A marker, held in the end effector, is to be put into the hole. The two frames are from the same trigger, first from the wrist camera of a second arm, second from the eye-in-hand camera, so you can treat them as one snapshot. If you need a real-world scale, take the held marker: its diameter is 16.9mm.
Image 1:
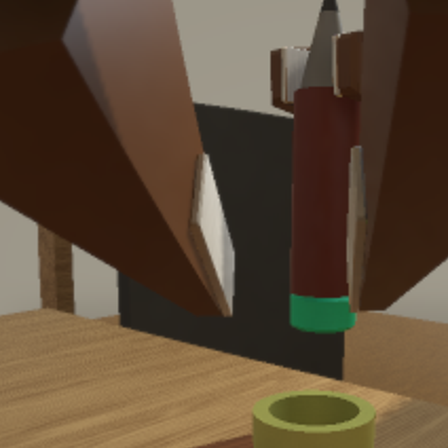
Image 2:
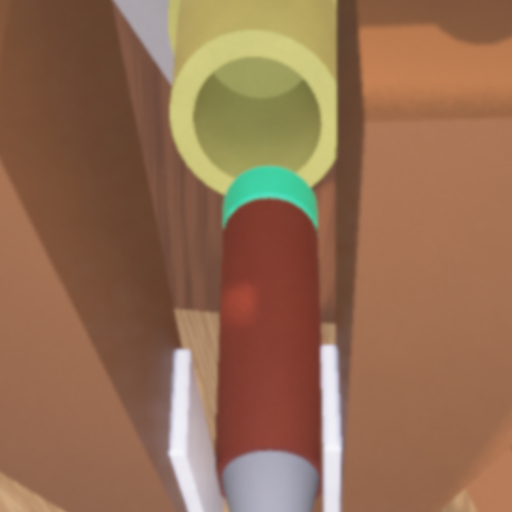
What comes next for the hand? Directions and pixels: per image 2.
It's lined up and straight, so slide it straight in.
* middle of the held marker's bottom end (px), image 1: (322, 326)
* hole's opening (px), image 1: (314, 409)
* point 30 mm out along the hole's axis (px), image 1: (316, 299)
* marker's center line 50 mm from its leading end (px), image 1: (326, 131)
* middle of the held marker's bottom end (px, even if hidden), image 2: (270, 206)
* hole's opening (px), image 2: (257, 124)
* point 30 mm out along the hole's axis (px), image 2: (256, 232)
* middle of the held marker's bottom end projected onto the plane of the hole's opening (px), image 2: (270, 124)
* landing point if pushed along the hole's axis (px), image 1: (320, 411)
